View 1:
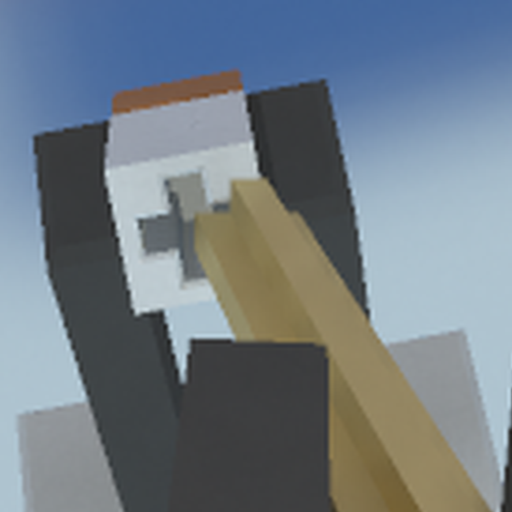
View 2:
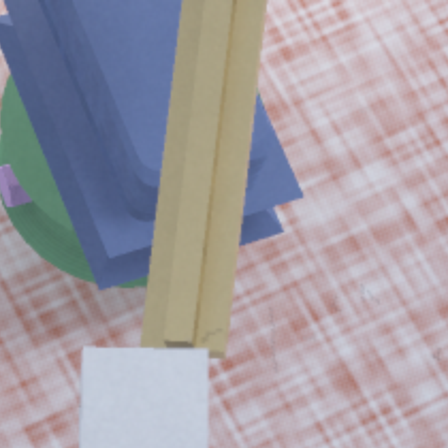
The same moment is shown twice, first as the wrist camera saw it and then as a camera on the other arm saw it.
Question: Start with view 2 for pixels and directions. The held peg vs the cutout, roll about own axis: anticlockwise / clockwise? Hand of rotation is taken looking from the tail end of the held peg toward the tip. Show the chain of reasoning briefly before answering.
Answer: Across its tip, its midline runs from (142, 350) to (224, 355)
Matched to the cutout, that would run from (141, 348) to (224, 357)
So it's rolled about 13° clockwise
Final answer: clockwise
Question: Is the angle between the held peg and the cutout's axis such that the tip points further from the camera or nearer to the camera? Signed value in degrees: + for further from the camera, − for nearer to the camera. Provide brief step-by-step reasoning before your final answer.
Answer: Tip at (182, 353)
30 mm back along its center line: (217, 61)
If it were straight, that would be at (185, 66)
The difference has a component of 6.2 px nearer to the camera
At about 5.25 px/mm, that's 6.2 / 5.25 = 1.2 mm
Its tail end leans asin(1.2 / 30) = 2° that way, so its tip points further from the camera
Final answer: 2
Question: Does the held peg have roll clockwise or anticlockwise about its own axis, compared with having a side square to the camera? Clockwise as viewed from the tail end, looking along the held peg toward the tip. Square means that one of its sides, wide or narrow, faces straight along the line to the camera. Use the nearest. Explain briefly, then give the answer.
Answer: Across its tip, its midline runs from (142, 350) to (224, 355)
Square to the camera, that would run from (141, 348) to (224, 357)
So it's rolled about 9° clockwise
Final answer: clockwise
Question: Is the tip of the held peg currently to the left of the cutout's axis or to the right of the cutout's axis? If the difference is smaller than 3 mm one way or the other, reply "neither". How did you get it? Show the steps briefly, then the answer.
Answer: Tip at (182, 353), cutout at (140, 366)
Gap along the axis ≈ 1.3 mm
Pushed straight in, it lands at (182, 365)
Its miss has a component of 41.9 px to the right
Scale that way ≈ 10.19 px/mm
Offset = 41.9 / 10.19 = 4.1 mm
Final answer: right
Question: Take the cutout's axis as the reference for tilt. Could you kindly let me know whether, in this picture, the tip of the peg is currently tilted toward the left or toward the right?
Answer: The tip is tilted toward the left.
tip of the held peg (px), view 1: (246, 229)
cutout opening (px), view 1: (193, 228)
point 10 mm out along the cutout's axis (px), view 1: (194, 260)
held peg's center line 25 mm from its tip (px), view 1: (299, 327)
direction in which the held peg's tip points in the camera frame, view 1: [-0.17, -0.37, 0.91]
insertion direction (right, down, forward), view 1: [-0.06, -0.35, 0.94]
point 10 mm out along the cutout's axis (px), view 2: (142, 269)
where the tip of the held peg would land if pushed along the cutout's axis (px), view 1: (245, 226)
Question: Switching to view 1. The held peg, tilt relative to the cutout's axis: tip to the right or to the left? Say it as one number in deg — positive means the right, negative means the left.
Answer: -6
